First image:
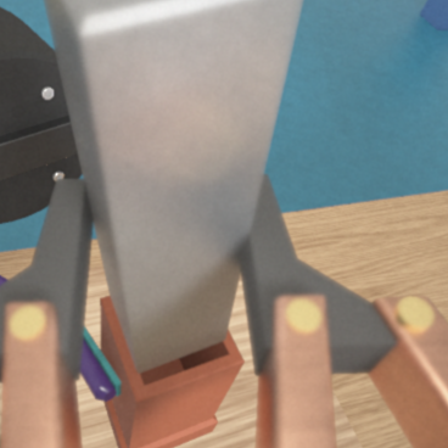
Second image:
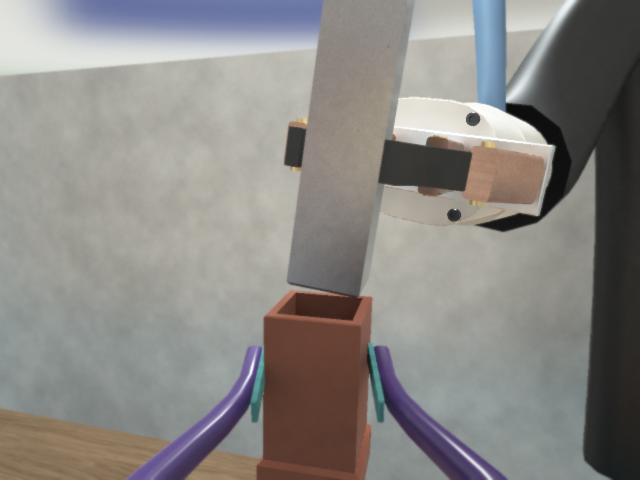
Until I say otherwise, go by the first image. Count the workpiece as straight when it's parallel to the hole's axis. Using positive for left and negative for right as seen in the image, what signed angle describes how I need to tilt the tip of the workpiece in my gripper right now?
6°

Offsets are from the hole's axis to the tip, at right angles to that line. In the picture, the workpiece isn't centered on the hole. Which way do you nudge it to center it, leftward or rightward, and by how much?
Rightward, 1.8 mm

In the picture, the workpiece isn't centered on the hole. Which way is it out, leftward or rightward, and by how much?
Leftward, 1.8 mm

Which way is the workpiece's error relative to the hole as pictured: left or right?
Left

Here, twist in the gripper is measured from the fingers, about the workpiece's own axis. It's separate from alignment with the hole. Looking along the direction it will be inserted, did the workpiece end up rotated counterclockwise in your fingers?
Yes

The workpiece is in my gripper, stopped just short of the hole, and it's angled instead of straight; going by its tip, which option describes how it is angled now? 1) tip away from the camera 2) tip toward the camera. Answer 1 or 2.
1

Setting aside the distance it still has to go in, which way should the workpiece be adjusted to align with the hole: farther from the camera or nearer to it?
Farther
